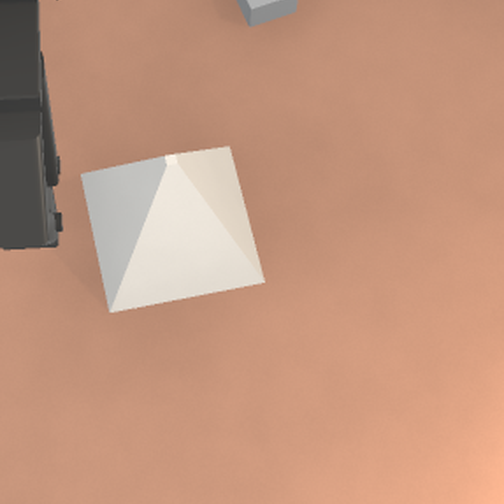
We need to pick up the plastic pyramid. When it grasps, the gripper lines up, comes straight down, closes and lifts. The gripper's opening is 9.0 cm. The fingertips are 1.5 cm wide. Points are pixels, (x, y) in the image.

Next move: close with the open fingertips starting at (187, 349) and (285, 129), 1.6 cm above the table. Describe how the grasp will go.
It slips out of the fingers as they lift.
